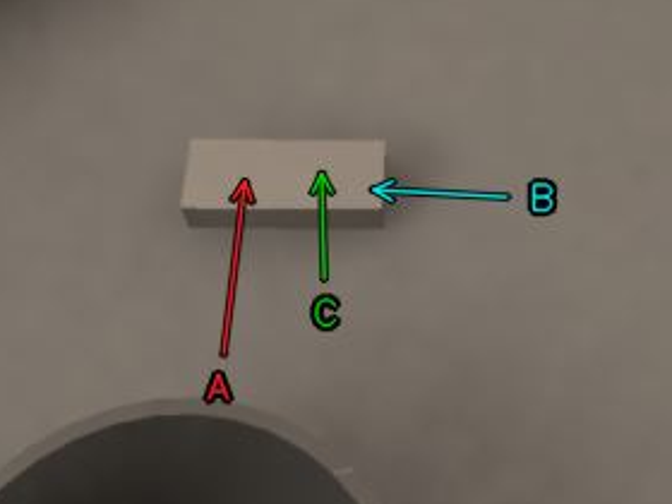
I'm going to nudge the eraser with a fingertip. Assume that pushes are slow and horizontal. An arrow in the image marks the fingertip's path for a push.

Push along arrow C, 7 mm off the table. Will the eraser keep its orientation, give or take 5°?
No.
